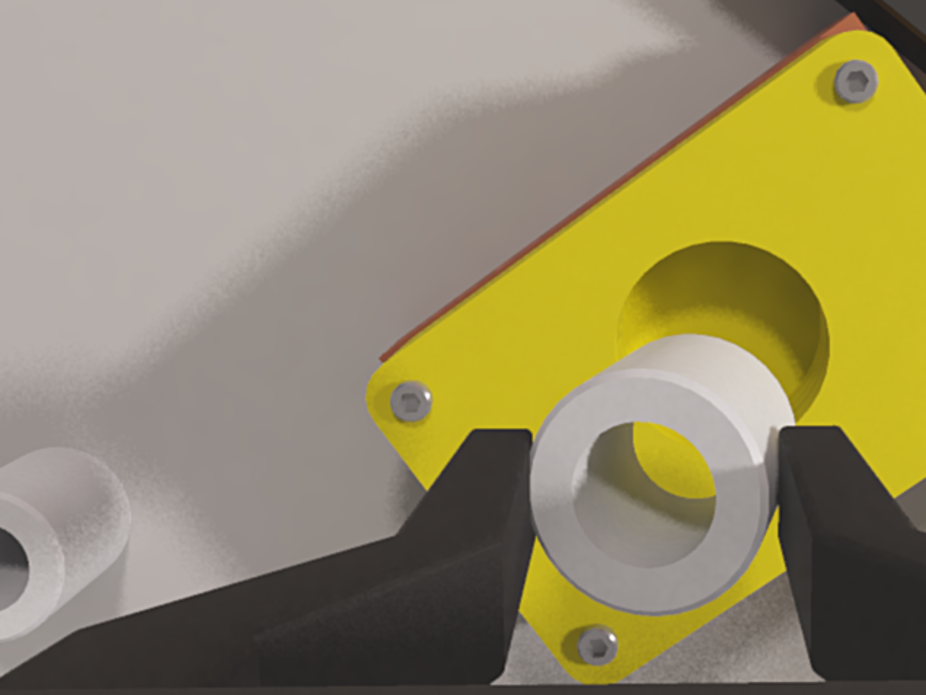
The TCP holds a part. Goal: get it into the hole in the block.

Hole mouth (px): (721, 347)
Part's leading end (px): (692, 437)
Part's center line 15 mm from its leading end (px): (659, 476)
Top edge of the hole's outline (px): (722, 241)
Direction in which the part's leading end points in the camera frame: [0.22, -0.05, 0.98]
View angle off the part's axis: 17°
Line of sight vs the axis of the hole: 13°
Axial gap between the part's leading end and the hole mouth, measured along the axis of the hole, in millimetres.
Unclear when looking along the axis: about 16 to 31 mm. A look from the side would settle it.
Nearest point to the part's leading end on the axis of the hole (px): (722, 405)
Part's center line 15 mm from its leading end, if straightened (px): (689, 491)
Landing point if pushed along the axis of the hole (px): (696, 374)
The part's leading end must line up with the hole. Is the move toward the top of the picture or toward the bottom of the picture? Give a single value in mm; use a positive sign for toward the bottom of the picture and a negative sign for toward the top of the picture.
-3.3
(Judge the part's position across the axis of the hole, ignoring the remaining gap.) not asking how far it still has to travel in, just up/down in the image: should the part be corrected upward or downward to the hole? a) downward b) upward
b
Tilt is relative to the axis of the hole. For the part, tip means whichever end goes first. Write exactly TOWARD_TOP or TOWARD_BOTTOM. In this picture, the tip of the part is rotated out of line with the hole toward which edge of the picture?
TOWARD_BOTTOM
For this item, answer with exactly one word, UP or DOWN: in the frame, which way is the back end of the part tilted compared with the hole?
UP
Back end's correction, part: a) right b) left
a
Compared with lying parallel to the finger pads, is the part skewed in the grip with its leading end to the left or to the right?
Right
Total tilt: 11°
